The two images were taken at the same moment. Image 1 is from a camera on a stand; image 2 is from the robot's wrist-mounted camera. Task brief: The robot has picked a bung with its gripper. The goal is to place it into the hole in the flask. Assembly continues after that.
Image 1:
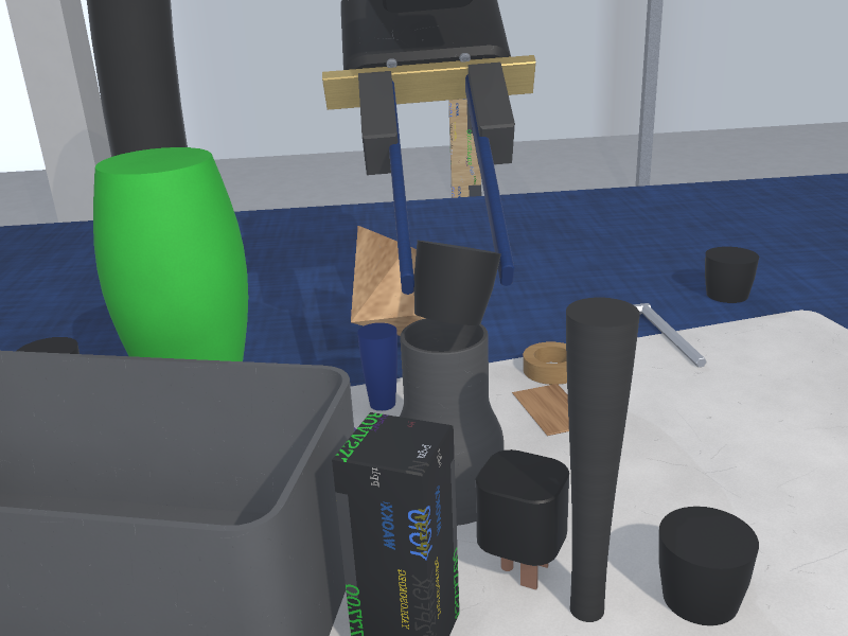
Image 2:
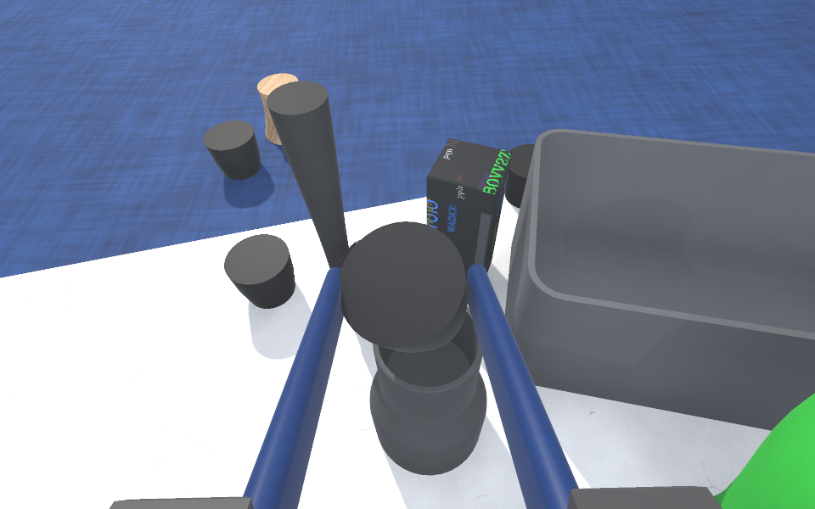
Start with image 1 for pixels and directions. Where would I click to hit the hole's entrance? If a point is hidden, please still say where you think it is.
(443, 333)
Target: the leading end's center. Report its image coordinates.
(447, 318)
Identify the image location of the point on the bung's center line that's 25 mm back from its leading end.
(457, 255)
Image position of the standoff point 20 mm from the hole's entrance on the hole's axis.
(442, 287)
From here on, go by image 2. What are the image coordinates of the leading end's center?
(423, 308)
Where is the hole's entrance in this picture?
(428, 338)
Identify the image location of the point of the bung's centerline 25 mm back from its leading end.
(402, 285)
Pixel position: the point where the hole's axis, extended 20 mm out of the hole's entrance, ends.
(428, 304)
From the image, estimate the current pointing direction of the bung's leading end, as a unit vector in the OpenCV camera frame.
[0.24, 0.35, 0.90]
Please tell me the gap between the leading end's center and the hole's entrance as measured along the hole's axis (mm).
9.0 mm
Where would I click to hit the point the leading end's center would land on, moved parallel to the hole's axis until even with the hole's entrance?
(423, 323)
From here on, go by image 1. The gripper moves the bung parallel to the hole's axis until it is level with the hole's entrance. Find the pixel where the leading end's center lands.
(448, 339)
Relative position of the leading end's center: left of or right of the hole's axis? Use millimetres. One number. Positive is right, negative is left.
+1.6
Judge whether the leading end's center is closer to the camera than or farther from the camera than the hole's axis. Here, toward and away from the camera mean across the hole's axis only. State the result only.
Closer
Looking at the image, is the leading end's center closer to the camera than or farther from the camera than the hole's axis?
Closer
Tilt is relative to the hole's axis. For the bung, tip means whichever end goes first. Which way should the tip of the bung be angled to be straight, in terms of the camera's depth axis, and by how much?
Away from the camera, 17.7°
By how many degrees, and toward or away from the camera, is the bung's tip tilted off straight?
17.7 degrees, toward the camera.
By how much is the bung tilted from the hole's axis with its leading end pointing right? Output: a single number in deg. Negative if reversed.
-11.3
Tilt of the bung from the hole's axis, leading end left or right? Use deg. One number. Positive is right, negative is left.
-11.3
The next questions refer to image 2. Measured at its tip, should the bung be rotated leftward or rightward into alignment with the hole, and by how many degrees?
Leftward, 11.8°
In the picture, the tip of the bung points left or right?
right
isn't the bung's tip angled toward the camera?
no
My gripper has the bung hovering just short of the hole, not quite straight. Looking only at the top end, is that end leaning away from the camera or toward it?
Toward the camera.
